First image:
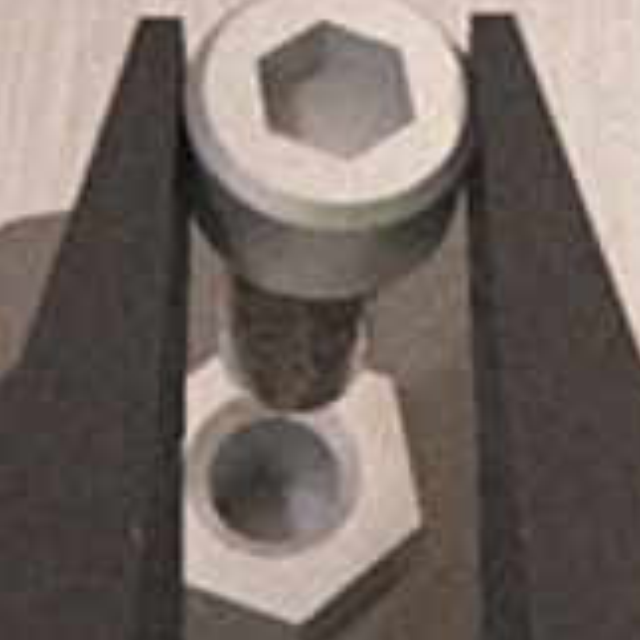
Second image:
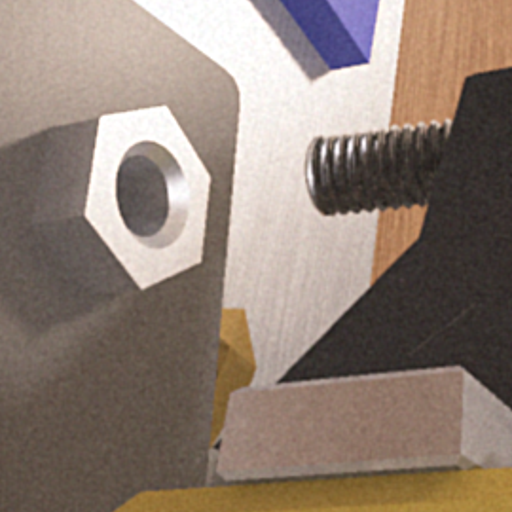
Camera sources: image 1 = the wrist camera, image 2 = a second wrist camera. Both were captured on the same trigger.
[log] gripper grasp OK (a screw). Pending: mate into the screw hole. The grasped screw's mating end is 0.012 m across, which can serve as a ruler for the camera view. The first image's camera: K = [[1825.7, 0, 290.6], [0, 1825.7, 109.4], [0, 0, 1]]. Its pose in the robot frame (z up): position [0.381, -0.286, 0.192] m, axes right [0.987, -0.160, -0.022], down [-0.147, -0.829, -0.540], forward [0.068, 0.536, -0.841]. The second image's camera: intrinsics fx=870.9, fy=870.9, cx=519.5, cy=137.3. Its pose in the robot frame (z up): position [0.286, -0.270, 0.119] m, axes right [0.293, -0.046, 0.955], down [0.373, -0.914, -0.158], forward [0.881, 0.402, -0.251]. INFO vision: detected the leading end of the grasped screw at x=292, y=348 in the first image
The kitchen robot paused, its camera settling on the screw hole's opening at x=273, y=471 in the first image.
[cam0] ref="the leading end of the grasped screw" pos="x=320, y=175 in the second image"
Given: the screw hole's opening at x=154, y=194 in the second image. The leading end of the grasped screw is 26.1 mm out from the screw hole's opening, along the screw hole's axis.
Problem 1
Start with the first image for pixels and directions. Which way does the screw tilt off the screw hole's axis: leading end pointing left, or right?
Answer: Left

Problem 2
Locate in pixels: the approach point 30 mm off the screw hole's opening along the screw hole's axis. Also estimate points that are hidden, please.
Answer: x=261, y=326

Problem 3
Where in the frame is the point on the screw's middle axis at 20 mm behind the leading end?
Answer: x=312, y=225

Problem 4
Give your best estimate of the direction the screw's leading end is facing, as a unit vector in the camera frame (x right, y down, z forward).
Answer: [-0.07, 0.54, 0.84]

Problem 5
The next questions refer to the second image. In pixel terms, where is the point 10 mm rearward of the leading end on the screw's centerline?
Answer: x=388, y=168

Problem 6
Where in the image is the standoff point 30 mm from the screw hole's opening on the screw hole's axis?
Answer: x=338, y=163

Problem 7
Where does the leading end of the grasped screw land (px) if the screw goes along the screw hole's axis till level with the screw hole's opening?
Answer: x=163, y=201

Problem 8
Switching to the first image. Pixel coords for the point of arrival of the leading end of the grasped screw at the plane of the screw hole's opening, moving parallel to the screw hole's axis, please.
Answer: x=298, y=471

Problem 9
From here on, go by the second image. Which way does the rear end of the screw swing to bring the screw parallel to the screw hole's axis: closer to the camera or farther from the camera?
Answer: Closer

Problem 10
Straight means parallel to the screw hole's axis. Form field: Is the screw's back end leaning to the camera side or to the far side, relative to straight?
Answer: The back end leans 4.5° to the far side.

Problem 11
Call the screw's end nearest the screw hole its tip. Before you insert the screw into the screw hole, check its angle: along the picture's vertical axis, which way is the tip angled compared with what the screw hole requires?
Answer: Up

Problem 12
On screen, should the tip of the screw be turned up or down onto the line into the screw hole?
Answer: down

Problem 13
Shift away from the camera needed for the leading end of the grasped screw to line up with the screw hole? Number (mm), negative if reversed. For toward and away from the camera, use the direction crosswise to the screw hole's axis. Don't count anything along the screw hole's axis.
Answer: -1.9
